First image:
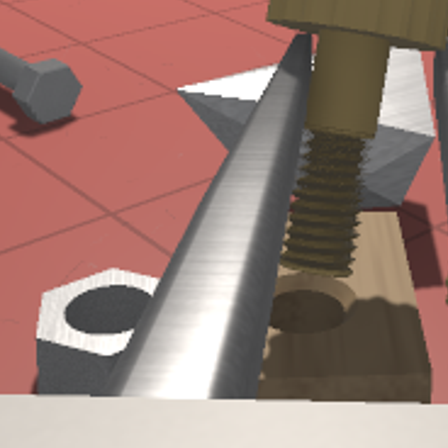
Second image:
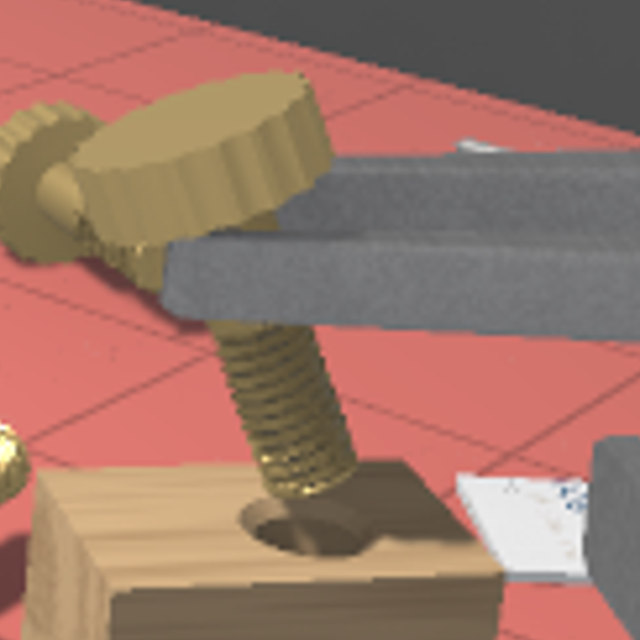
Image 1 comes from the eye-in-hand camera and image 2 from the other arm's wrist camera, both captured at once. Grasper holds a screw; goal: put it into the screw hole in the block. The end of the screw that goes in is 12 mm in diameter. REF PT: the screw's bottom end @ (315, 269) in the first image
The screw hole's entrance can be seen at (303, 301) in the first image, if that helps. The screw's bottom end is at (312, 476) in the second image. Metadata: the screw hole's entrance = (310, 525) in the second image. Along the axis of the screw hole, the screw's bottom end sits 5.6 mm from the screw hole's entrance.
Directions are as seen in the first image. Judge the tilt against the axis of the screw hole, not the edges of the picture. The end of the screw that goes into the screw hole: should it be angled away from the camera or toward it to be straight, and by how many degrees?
Away from the camera, 23°
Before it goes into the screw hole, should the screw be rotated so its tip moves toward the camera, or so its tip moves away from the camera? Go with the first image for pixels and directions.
It should be rotated so its tip moves away from the camera.
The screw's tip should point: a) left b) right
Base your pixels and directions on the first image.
b
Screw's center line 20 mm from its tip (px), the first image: (337, 140)
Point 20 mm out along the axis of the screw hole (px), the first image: (307, 184)
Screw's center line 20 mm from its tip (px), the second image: (259, 324)
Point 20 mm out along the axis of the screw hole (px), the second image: (331, 369)
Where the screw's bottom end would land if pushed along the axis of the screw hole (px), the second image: (306, 519)
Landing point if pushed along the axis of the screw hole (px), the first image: (314, 302)
